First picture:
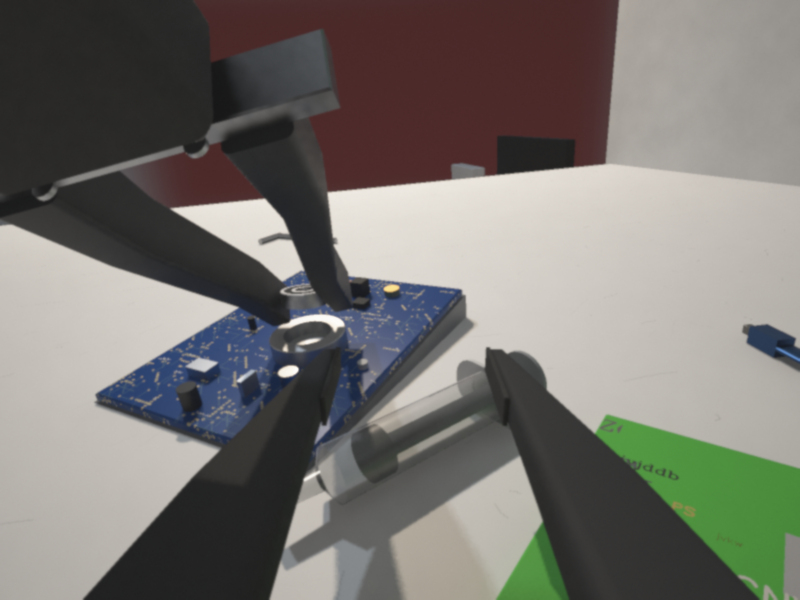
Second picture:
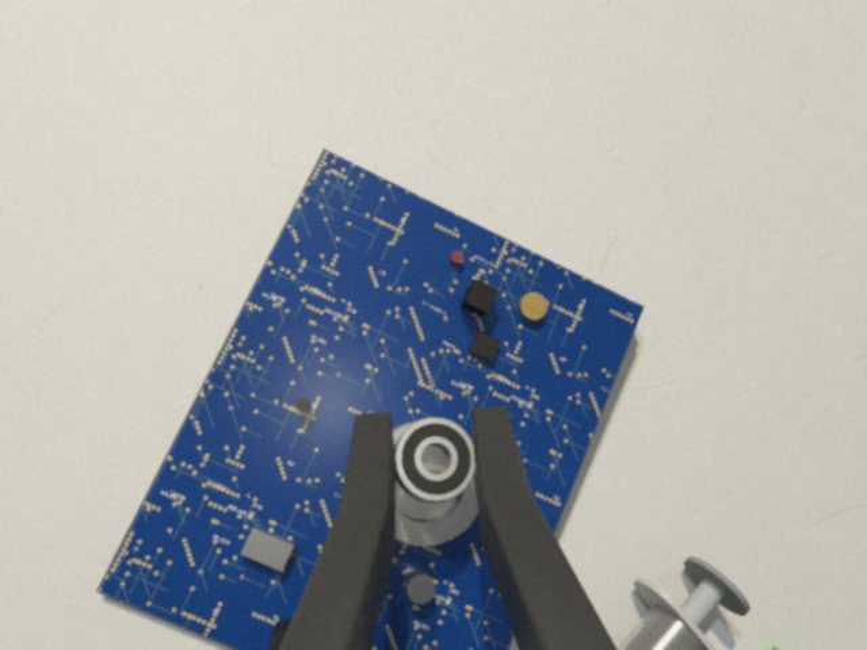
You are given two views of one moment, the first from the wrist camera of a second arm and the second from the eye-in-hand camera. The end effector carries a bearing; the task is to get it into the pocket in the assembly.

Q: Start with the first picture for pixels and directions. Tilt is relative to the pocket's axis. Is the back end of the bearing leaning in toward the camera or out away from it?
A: away
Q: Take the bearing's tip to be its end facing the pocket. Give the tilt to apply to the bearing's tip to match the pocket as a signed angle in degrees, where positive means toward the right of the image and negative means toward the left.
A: +6°
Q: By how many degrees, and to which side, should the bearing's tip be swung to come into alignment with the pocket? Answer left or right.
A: 6 degrees, right
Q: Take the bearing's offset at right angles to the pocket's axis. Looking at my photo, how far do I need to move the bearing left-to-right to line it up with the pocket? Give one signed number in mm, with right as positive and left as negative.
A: -2 mm
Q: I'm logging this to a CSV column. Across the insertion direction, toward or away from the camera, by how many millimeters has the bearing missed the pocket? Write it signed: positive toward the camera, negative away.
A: -6
